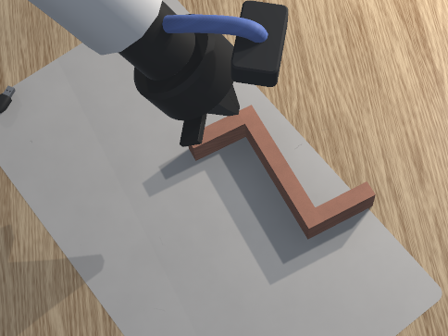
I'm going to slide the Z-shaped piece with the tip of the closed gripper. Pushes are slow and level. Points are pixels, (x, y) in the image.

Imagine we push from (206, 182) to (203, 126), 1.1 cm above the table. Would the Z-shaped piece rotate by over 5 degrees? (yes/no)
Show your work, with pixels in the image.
In the image, it goes mostly up.
The center of mass is at (279, 170).
The push's line passes left of the center of mass.
Pushing up, left of the center of mass, turns it clockwise.
Answer: yes
